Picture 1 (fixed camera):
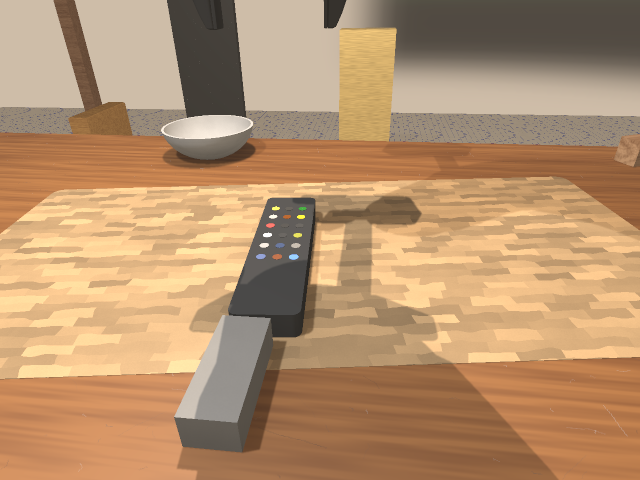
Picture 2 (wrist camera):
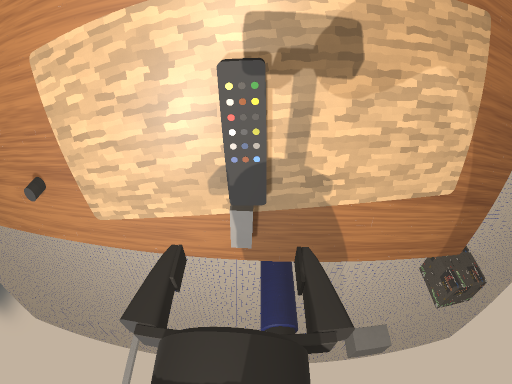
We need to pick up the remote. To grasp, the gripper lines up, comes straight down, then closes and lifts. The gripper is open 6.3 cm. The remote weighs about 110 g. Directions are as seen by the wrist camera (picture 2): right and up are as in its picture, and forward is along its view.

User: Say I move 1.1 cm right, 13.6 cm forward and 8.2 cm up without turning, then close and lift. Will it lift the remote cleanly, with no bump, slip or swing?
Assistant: No

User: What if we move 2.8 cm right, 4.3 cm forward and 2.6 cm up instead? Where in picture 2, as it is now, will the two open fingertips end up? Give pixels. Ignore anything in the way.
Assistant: (238, 203) and (325, 204)

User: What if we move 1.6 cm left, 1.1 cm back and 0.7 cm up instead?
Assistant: (151, 241) and (268, 245)

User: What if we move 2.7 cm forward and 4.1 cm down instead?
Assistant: (198, 299) and (287, 301)

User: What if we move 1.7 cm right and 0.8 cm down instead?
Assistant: (214, 267) and (323, 267)

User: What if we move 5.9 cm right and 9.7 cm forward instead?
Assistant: (275, 229) and (340, 228)

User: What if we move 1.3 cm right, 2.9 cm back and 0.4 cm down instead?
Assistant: (196, 275) and (332, 275)

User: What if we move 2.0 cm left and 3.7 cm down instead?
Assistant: (158, 307) and (259, 314)

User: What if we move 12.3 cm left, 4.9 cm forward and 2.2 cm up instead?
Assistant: (73, 206) and (130, 208)
